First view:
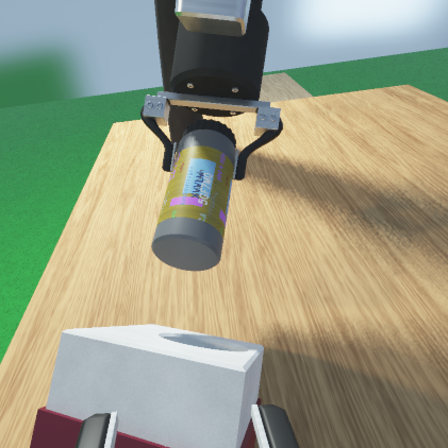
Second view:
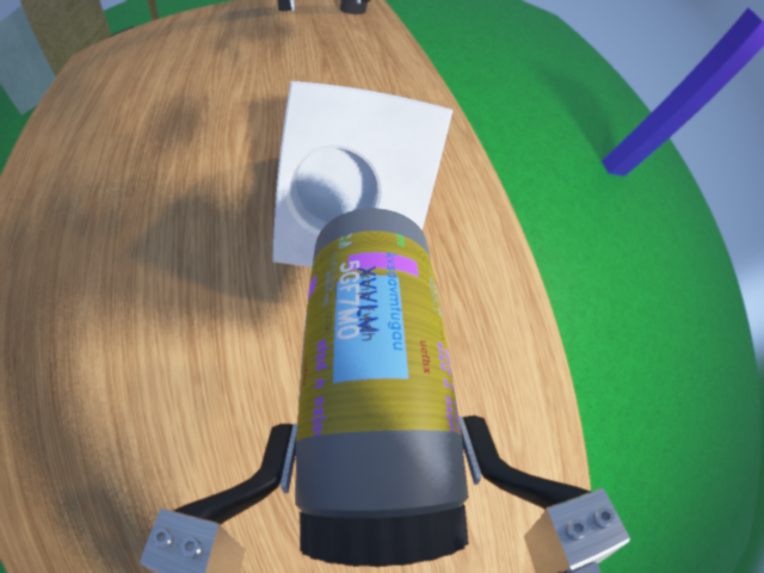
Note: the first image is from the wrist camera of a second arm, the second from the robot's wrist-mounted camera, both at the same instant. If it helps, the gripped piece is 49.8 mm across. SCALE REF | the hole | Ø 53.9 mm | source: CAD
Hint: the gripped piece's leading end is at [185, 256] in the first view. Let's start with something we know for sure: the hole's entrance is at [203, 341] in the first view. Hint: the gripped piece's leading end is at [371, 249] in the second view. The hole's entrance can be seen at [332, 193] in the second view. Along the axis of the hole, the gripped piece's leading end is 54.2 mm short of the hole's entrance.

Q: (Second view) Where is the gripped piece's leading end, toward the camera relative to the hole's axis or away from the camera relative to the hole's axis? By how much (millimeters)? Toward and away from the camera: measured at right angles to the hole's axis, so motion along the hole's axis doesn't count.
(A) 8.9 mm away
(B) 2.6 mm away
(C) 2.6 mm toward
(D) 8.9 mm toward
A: A
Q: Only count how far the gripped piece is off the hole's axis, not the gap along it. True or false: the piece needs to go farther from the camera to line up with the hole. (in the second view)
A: False
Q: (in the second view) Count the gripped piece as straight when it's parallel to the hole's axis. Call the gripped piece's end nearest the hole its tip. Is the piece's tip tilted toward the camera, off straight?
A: Yes.
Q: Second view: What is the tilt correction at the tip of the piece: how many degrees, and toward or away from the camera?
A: 20° away from the camera
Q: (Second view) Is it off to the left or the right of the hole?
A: right
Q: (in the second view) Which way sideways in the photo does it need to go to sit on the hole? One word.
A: left
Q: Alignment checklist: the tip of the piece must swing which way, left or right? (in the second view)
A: right
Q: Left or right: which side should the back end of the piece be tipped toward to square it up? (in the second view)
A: Left
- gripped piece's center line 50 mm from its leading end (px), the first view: [196, 200]
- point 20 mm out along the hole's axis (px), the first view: [208, 309]
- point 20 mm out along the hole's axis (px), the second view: [328, 201]
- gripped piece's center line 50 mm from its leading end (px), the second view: [375, 352]
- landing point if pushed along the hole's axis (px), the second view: [369, 213]
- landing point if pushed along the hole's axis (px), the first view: [172, 333]
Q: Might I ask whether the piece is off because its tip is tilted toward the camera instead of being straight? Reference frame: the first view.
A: Yes
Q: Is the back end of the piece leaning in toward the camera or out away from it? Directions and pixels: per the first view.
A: away
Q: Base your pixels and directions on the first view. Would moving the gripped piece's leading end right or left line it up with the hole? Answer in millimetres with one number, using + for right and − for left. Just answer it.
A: 20.6
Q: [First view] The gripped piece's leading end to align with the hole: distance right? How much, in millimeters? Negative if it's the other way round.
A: 20.6
